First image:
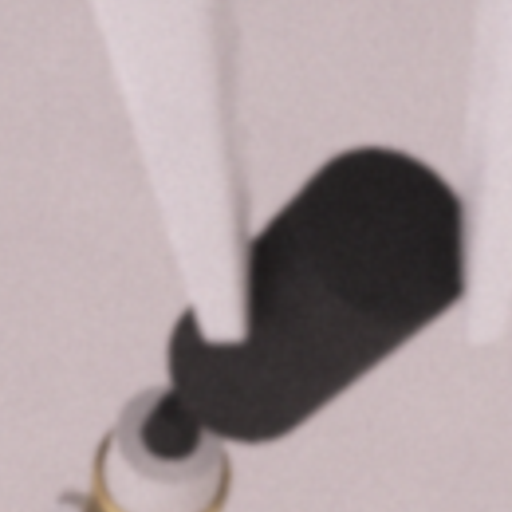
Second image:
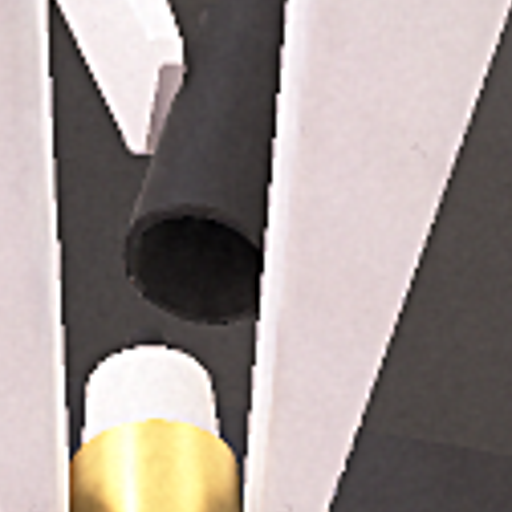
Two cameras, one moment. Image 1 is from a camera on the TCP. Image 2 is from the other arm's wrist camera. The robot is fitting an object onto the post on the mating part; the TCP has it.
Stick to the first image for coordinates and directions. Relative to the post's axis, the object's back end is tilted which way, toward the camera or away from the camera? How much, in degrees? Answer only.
toward, 3°

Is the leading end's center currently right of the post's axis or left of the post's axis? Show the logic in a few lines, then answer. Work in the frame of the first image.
Leading end at (243,367), post at (176,406)
Gap along the axis ≈ 9.3 mm
Pushed straight on, it lands at (230,412)
Its miss has a component of 54.2 px right
Scale that way ≈ 11.36 px/mm
Offset = 54.2 / 11.36 = 4.8 mm
So: right

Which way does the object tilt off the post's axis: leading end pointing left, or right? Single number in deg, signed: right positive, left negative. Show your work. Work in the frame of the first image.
Leading end at (243,367)
20 mm back along its center line: (336,282)
If it were straight, that would be at (274,252)
The difference has a component of 67.4 px right
At about 13.23 px/mm, that's 67.4 / 13.23 = 5.1 mm
Its back end leans asin(5.1 / 20) = 15° that way, so its leading end points left
So: -15

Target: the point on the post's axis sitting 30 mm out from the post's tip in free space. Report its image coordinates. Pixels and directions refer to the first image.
(211,240)

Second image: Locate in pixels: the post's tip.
(147,341)

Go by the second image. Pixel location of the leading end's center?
(200,268)

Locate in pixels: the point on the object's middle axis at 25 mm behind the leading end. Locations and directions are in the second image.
(257,81)

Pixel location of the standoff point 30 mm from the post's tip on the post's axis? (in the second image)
(137,112)

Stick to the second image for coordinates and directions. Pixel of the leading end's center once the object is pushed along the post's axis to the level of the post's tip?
(205,345)
